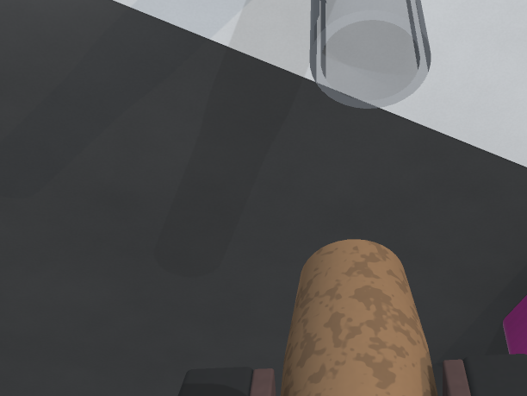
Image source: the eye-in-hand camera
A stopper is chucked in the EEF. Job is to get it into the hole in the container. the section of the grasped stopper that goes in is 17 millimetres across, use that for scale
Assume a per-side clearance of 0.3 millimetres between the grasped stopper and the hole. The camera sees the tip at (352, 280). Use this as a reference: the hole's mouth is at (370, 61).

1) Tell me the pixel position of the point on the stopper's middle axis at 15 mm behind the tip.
(357, 374)
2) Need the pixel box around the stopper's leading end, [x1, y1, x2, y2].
[300, 239, 404, 318]
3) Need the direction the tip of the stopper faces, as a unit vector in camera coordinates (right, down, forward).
[-0.05, -0.47, 0.88]
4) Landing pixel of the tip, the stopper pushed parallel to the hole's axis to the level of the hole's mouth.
(344, 72)
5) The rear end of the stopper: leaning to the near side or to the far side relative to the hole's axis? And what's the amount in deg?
Near side, 8.4°
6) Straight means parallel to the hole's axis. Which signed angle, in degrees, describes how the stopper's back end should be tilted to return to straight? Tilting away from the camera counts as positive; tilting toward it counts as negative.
+8.4°
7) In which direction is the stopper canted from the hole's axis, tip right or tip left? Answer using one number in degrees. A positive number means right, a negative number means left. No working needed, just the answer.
-0.8
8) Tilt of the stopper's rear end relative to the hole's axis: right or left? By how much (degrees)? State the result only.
Right, 0.8°
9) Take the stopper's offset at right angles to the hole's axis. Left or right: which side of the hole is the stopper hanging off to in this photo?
left
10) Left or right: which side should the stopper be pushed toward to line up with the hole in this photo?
right
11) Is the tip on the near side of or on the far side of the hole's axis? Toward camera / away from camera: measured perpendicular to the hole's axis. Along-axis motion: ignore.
Far side
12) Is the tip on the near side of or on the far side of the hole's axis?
Far side
